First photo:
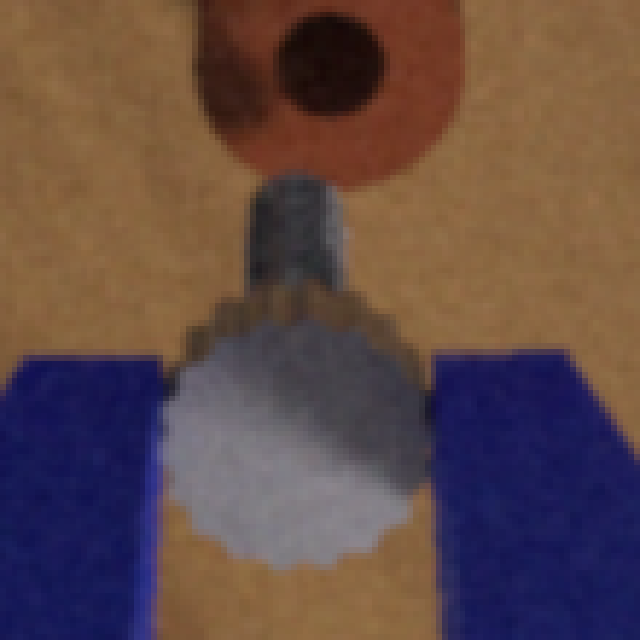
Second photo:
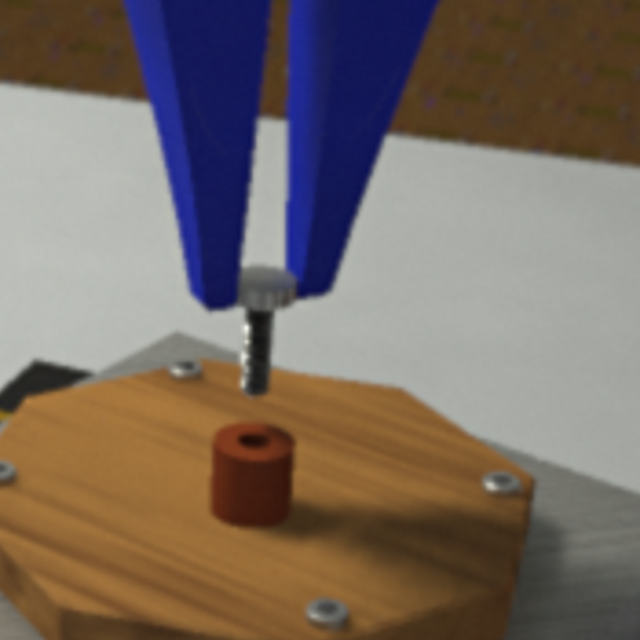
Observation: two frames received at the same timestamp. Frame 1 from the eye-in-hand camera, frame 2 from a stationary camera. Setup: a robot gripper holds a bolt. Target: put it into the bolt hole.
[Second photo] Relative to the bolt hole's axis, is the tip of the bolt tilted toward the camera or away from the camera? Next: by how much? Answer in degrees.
0 degrees

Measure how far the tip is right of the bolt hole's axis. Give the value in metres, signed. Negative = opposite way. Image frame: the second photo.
-0.0005

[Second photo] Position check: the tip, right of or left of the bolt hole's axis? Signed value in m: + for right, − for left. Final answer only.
-0.0005

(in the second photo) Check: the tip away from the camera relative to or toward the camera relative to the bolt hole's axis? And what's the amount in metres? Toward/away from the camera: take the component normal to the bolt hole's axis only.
0.0051 m away
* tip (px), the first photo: (295, 215)
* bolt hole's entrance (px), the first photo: (330, 65)
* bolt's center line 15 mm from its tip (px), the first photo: (296, 370)
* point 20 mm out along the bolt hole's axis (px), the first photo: (335, 250)
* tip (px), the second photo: (254, 391)
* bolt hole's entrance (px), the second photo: (254, 440)
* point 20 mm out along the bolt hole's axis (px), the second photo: (261, 336)
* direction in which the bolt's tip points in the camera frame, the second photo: [-0.02, 0.89, 0.45]
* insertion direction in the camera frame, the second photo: [-0.02, 0.89, 0.45]
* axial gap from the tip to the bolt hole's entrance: 0.0071 m
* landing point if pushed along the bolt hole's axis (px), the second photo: (252, 427)
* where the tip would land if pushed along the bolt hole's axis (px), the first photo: (295, 151)
